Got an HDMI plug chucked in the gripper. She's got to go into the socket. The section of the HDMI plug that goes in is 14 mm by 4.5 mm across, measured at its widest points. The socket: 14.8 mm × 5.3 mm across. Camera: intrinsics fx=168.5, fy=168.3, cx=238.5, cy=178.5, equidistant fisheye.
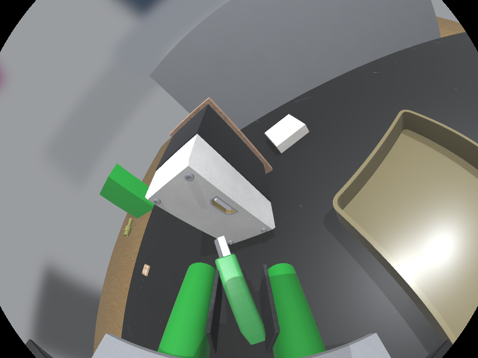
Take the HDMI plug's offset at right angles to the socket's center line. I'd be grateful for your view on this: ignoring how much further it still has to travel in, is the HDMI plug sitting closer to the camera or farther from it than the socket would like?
closer

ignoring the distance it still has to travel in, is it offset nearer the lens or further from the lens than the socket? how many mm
nearer the lens, 2 mm

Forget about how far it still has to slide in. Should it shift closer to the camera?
No

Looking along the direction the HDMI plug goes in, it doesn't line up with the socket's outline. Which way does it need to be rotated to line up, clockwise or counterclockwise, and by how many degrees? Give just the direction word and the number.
counterclockwise 32

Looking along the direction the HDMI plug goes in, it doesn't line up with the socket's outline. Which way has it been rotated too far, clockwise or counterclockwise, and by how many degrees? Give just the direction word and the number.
clockwise 32

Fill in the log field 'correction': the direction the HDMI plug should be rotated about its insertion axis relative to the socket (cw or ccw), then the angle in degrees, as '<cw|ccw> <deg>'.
ccw 32

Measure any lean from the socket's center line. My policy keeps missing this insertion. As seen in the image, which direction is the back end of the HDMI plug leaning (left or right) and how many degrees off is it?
Right, 18 degrees

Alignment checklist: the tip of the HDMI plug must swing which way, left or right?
right
